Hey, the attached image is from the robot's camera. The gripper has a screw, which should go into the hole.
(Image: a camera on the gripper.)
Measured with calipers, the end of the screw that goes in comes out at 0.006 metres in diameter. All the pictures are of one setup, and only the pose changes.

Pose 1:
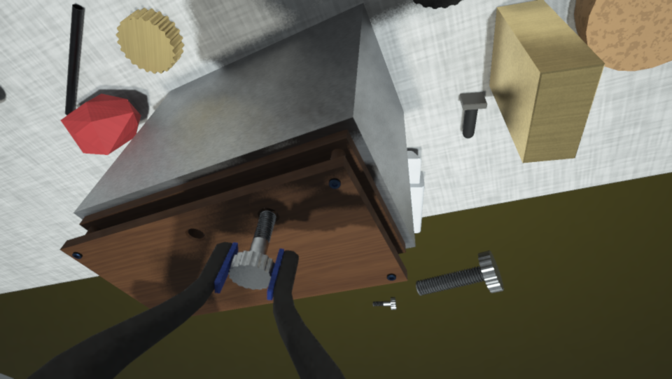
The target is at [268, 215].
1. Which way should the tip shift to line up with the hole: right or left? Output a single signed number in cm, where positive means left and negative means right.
-0.01

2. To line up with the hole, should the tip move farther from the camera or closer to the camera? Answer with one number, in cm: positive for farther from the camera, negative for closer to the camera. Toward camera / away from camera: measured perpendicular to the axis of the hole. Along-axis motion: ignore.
0.02

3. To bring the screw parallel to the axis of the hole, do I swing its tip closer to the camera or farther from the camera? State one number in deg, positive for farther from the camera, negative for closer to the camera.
0

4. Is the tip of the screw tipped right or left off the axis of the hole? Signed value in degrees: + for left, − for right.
0

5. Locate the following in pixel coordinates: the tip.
[268, 215]

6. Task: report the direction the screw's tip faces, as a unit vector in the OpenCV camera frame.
[0.08, -0.70, 0.71]

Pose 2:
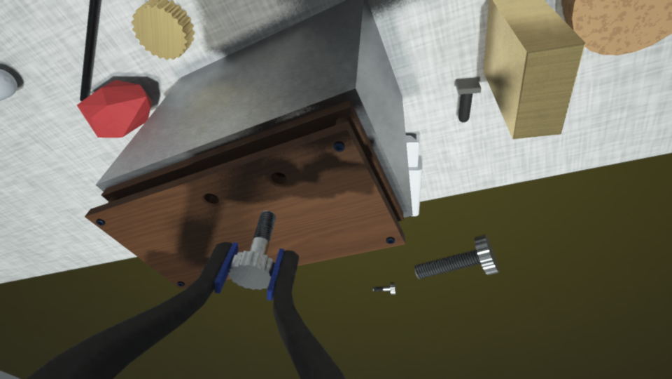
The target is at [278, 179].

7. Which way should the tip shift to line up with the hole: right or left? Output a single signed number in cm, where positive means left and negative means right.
0.00

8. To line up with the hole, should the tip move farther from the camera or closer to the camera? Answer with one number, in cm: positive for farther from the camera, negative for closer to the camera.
0.00

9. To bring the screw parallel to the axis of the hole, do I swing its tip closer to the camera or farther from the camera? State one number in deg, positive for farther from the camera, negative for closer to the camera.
0

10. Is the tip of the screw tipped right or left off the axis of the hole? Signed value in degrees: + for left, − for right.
0

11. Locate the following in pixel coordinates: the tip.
[268, 215]

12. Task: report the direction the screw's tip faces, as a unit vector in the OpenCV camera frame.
[0.08, -0.70, 0.71]

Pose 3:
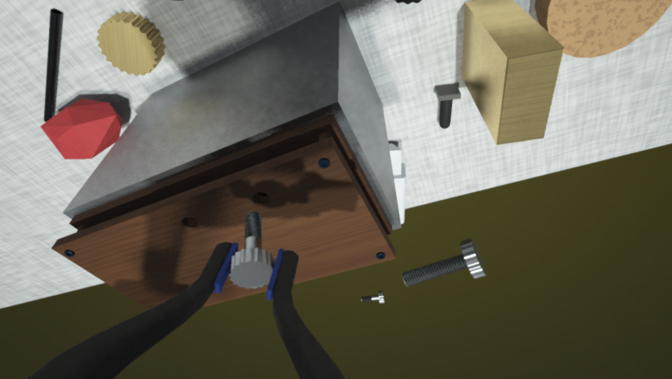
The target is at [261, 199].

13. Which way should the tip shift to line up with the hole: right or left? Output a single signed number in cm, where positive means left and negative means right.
-0.14

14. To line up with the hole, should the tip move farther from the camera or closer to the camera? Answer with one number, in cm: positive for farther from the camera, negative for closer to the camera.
-0.11

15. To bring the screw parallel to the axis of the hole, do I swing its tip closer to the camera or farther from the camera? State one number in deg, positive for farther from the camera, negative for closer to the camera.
-5

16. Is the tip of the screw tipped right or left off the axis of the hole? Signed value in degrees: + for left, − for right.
8

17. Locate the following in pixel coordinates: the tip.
[253, 216]

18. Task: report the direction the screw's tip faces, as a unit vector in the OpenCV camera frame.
[-0.15, -0.65, 0.74]

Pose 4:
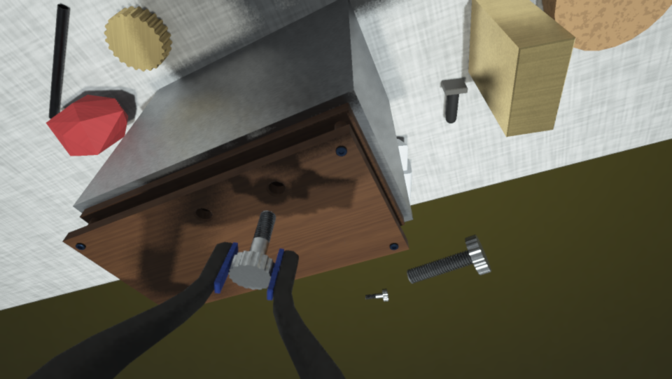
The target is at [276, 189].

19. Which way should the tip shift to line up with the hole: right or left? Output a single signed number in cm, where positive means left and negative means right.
-0.13

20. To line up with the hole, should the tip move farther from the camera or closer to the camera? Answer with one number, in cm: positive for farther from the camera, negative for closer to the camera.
-0.36

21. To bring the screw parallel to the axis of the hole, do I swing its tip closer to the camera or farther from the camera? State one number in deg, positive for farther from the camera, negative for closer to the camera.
2

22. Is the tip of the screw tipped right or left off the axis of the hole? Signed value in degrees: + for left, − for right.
-4

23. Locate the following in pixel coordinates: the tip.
[268, 215]

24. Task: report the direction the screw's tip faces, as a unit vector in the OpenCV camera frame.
[0.08, -0.70, 0.71]

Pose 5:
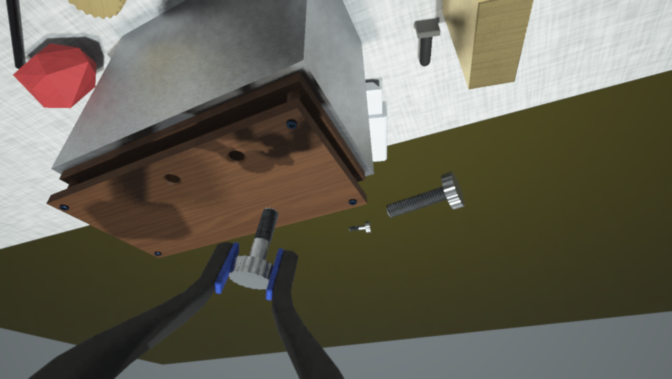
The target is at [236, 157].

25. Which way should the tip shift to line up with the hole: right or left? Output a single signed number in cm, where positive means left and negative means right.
1.58

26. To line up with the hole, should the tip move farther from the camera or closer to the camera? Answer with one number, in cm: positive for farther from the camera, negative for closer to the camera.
0.63

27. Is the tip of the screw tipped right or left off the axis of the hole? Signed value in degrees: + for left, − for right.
-10

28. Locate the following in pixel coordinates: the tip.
[271, 212]

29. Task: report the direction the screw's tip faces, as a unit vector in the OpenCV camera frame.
[0.15, -0.80, 0.58]

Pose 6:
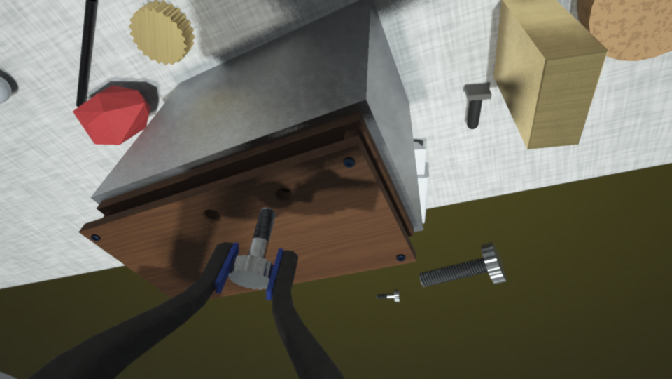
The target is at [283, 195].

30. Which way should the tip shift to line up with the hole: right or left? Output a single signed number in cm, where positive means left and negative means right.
-0.40

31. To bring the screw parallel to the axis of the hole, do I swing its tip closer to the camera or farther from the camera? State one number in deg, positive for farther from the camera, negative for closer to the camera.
8

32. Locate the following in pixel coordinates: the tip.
[268, 212]

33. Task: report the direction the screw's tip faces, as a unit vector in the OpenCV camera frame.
[0.10, -0.79, 0.60]

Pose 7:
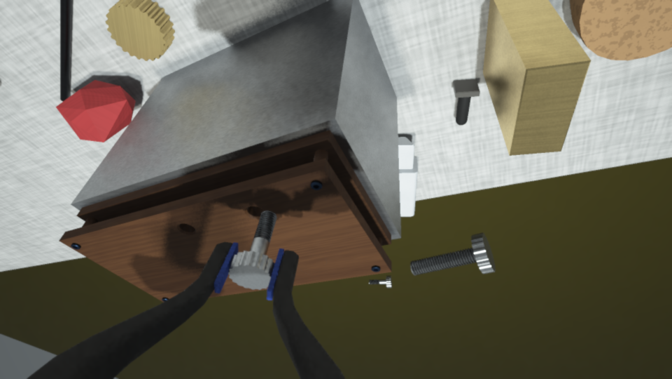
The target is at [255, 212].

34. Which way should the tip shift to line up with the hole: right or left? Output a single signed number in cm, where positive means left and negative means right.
0.53

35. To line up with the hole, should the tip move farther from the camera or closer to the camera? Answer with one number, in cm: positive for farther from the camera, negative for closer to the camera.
0.55

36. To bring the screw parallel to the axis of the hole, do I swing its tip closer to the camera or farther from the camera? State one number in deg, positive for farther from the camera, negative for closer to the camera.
-4

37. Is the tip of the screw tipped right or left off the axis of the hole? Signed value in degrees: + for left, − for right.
-2

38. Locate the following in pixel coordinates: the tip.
[269, 215]

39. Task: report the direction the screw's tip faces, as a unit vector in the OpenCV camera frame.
[0.10, -0.70, 0.70]
